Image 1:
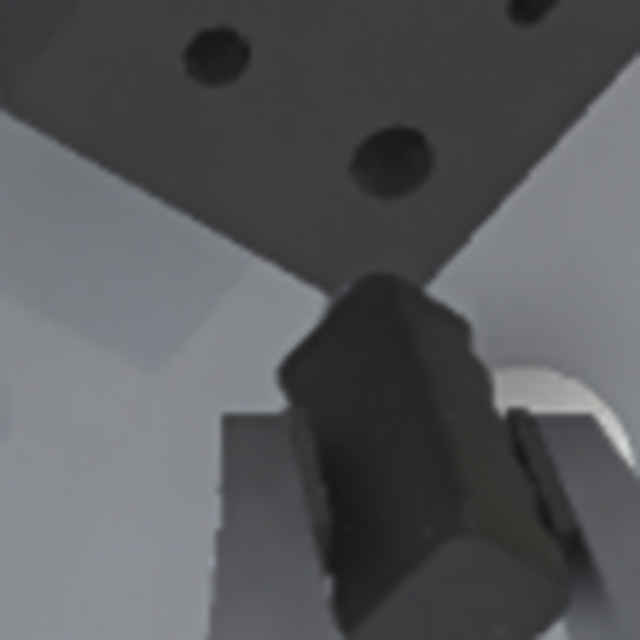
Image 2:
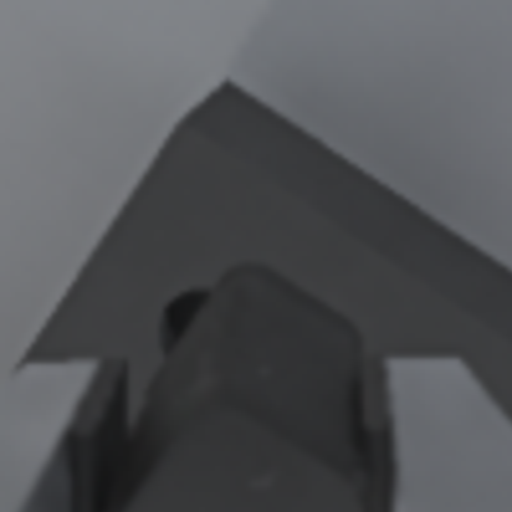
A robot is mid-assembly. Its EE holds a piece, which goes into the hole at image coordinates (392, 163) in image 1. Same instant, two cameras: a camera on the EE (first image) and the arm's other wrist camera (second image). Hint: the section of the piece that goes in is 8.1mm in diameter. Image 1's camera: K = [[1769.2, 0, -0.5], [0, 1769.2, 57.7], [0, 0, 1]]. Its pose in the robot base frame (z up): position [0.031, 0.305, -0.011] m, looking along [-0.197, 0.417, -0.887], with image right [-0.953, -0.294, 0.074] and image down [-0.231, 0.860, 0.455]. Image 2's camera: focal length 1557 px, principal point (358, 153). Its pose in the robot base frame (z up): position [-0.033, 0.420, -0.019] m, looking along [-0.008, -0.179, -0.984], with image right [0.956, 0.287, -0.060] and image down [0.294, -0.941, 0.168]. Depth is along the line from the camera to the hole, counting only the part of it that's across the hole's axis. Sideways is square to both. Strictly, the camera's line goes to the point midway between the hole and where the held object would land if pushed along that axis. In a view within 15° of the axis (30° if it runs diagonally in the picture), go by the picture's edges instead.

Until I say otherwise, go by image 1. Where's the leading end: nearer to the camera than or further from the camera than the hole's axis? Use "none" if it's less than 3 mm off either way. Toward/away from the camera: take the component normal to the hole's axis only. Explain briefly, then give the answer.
Image 1: leading end at (362, 318), hole at (392, 163)
Image 2: leading end at (257, 352), hole at (202, 332)
Let g be the gap along the axis, d the offset away from image 1's camera, and s the offset to the right in image 1
s ≈ -8.8 mm
In image 1 it looks 11.0 mm out along the axis: 0.57 g + 0.82 d + 0.04 s = 11.0
In image 2 it looks -0.8 mm out along the axis: 0.32 g - 0.52 d + 0.79 s = -0.8
Solving: g = 19.6 mm, d = 0.2 mm
So: none
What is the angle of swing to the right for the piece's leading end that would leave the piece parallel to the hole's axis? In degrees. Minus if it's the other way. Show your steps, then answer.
Leading end at (362, 318)
30 mm back along its center line: (435, 556)
If it were straight, that would be at (465, 555)
The difference has a component of 27.1 px to the left
At about 13.59 px/mm, that's 27.1 / 13.59 = 2.0 mm
Its rear end leans asin(2.0 / 30) = 4° that way, so its leading end points to the right
So: -4
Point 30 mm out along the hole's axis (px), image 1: (490, 346)
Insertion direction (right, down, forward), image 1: [-0.07, -0.46, 0.89]
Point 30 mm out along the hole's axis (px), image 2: (138, 447)
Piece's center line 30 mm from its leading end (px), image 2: (233, 496)
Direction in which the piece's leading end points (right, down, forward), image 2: [-0.01, -0.17, 0.99]
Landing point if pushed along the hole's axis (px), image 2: (284, 289)
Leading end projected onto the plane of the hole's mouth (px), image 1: (311, 202)
